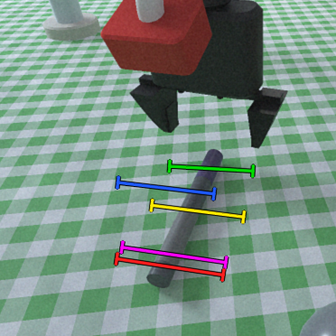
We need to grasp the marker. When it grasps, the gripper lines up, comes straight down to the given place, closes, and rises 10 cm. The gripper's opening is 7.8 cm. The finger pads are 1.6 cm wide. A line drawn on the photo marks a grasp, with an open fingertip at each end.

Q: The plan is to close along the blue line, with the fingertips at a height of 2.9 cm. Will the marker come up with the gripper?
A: No.
